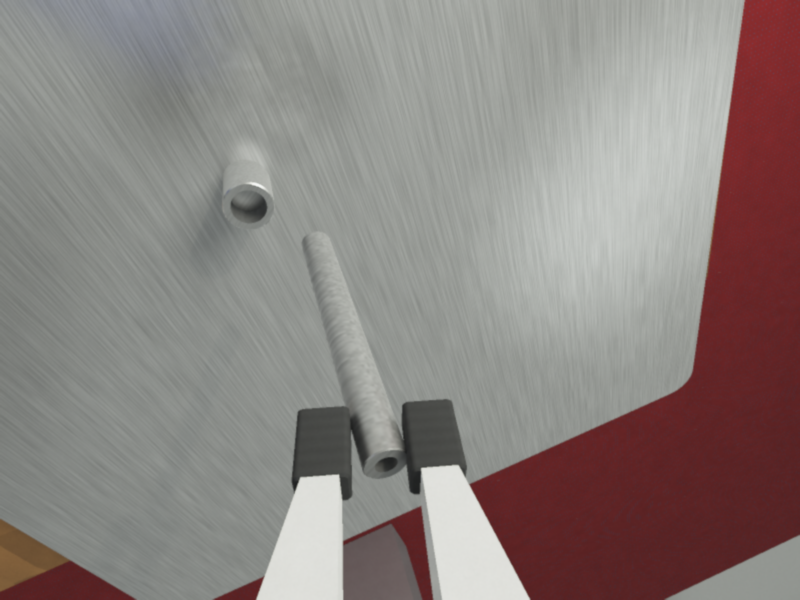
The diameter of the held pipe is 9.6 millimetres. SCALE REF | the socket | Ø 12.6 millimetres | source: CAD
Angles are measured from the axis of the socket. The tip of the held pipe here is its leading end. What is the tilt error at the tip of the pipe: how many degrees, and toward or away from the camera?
2.7° toward the camera

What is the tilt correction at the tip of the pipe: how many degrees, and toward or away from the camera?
2.7° away from the camera

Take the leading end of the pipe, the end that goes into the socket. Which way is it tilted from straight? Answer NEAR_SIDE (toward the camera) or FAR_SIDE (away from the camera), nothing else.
NEAR_SIDE

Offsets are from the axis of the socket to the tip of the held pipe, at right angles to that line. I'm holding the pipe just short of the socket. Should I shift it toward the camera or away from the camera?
I should shift it toward the camera.

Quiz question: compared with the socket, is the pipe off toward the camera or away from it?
Away from it

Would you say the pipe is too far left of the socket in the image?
No
